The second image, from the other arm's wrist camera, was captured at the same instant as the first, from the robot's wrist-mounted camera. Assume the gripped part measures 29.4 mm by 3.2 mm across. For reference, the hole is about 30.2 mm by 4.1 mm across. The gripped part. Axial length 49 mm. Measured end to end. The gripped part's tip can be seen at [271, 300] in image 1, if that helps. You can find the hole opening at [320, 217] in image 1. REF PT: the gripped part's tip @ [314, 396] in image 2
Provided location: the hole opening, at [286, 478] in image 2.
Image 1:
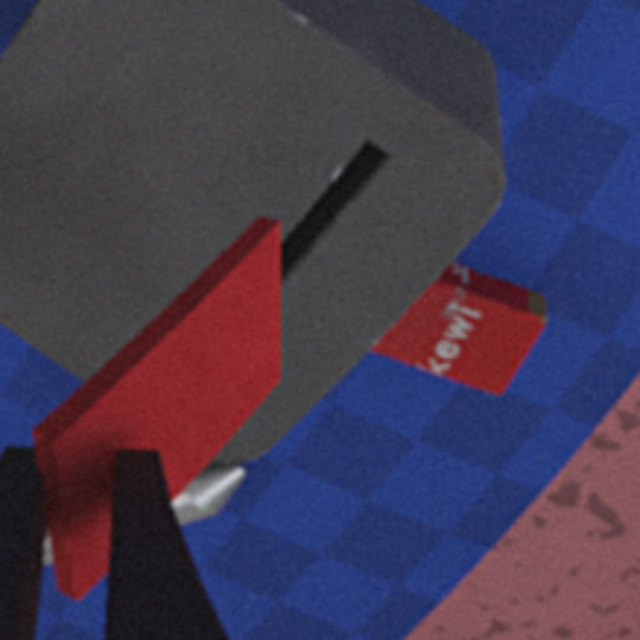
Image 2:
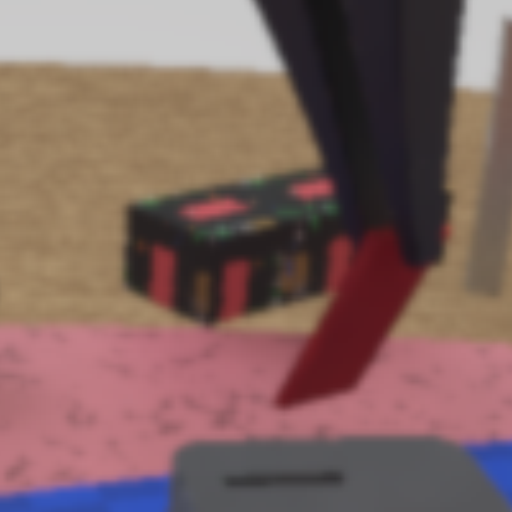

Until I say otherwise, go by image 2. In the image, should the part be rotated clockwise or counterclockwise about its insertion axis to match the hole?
clockwise
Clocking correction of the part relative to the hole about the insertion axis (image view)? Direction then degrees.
CW 33 deg
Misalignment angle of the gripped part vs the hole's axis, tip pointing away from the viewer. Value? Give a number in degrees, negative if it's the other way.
+7
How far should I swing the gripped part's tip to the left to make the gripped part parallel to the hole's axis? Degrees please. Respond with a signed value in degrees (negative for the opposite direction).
-20
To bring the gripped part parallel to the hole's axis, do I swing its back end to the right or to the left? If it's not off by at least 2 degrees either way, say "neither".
Left
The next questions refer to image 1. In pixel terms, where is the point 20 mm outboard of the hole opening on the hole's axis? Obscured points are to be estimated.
[303, 280]
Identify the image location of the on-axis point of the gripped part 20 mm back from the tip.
[195, 382]
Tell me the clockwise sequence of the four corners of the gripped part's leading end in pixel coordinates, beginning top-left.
[260, 214], [281, 220], [281, 379], [261, 372]
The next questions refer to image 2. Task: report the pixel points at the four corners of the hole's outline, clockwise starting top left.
[224, 477], [341, 473], [346, 481], [228, 485]
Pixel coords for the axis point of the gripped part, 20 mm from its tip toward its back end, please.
[353, 332]
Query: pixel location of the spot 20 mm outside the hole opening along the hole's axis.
[295, 405]
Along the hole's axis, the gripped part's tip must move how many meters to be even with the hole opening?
0.0235 m
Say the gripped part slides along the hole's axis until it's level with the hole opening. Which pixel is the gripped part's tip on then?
[303, 483]
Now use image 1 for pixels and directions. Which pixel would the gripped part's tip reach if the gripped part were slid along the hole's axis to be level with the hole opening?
[293, 224]
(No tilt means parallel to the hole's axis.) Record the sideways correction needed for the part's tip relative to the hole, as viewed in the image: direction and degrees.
Left, 18°
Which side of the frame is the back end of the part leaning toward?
Left
